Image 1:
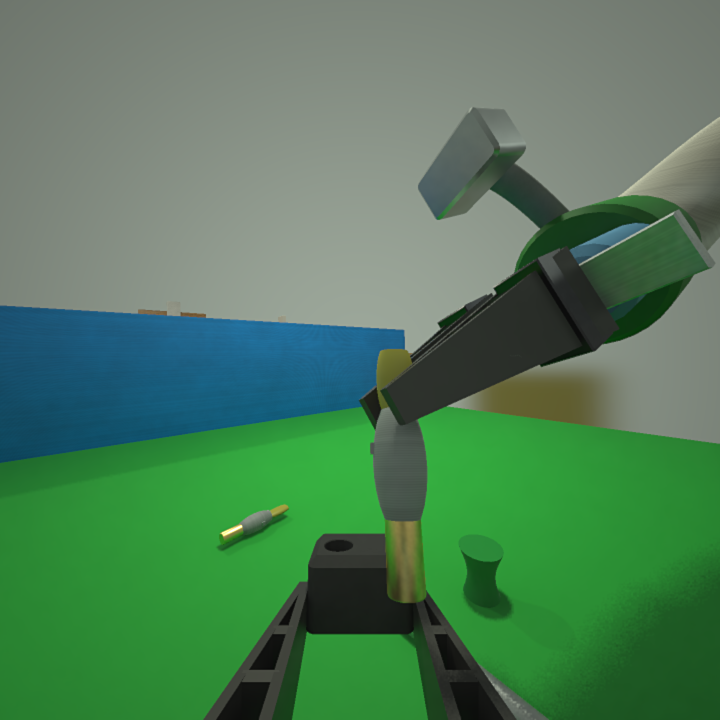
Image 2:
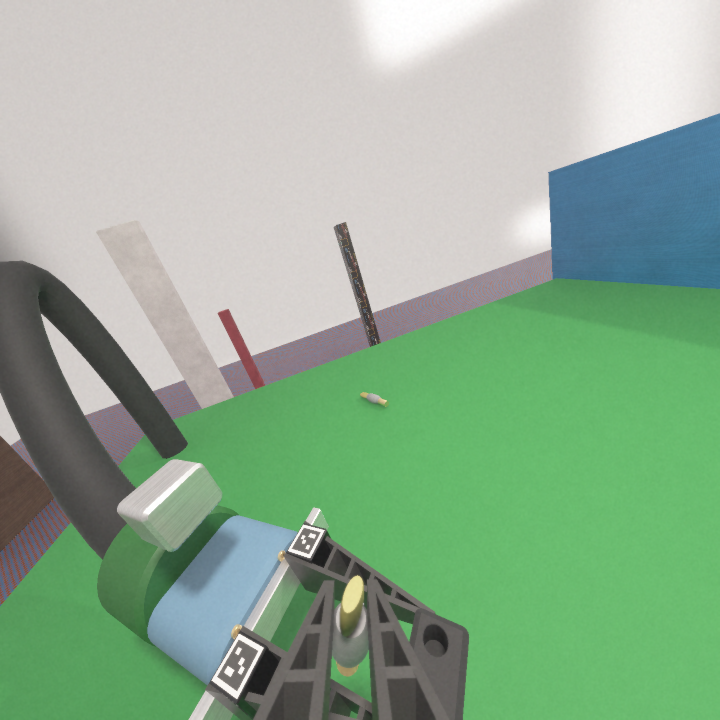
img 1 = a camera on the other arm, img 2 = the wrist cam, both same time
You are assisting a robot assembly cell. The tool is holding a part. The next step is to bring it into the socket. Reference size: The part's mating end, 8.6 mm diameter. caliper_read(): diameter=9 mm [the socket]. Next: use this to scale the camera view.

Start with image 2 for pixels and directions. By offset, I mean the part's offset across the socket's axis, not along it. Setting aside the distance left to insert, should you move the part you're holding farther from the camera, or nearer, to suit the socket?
Farther
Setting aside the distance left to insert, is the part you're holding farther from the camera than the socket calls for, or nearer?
Nearer
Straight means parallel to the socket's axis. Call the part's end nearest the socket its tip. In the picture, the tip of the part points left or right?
left
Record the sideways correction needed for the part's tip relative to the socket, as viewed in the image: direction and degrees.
Right, 9°
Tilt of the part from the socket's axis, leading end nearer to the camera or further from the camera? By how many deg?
Further, 5°
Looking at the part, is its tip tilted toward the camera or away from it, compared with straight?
away
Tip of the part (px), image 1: (406,595)
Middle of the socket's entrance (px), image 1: (338,544)
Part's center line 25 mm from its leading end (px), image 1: (400,473)
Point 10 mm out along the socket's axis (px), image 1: (339,510)
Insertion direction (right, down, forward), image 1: [0.00, 0.98, -0.20]
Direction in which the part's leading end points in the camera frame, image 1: [0.01, 0.93, -0.36]
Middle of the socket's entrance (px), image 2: (435,639)
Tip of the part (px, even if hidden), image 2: (347,659)
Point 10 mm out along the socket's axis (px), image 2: (435,628)
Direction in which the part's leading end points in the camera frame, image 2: [-0.04, 0.84, 0.54]
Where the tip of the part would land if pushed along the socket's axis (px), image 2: (348,660)
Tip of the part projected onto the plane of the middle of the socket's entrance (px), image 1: (406,599)
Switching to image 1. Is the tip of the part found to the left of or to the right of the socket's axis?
Right
